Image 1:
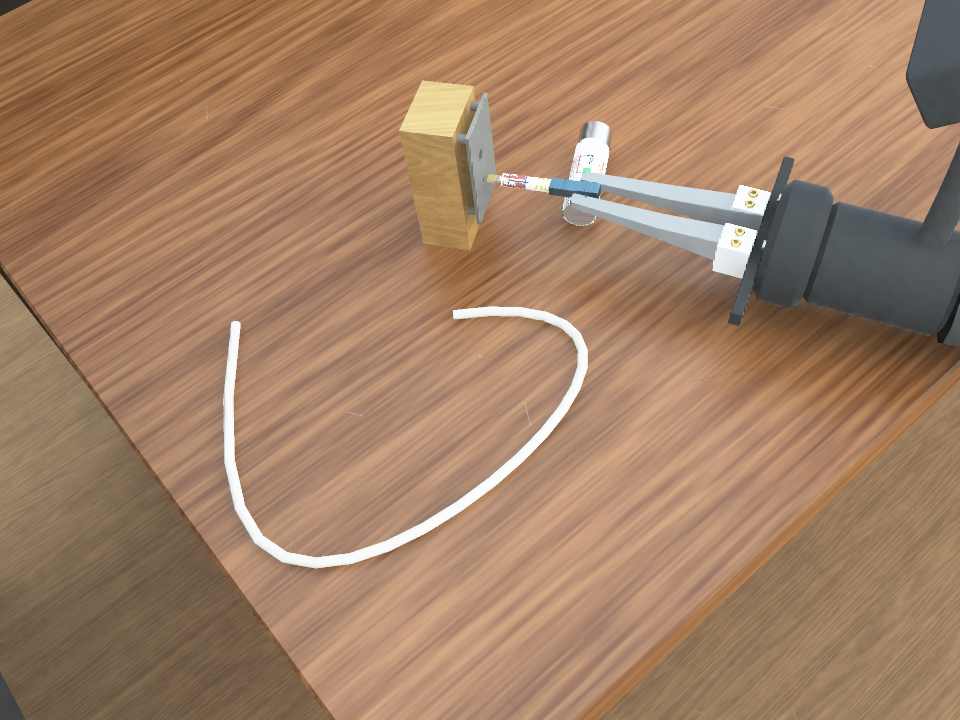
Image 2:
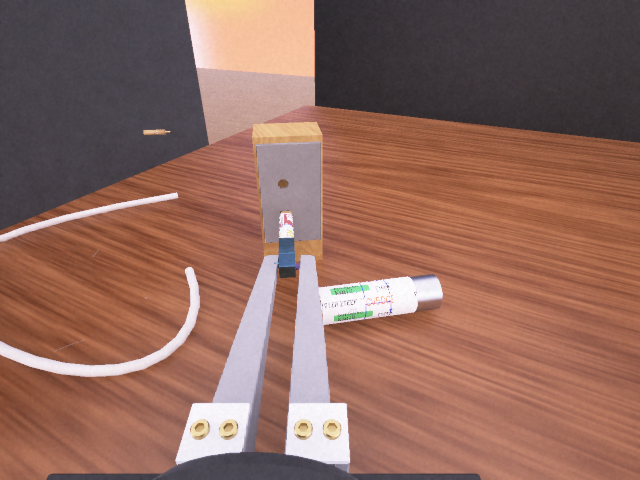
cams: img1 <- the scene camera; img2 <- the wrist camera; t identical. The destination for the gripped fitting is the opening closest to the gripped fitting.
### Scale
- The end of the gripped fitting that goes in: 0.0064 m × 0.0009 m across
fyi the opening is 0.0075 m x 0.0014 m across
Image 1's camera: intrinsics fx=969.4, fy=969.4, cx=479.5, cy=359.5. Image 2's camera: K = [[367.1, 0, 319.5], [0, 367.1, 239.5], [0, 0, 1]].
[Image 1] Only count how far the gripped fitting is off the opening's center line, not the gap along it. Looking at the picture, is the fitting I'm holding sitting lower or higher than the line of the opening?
higher
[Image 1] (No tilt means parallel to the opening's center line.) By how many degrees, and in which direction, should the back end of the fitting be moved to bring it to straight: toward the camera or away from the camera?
3°, away from the camera
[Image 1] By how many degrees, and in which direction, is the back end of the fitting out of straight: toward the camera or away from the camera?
3°, toward the camera
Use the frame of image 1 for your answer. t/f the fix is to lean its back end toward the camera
false
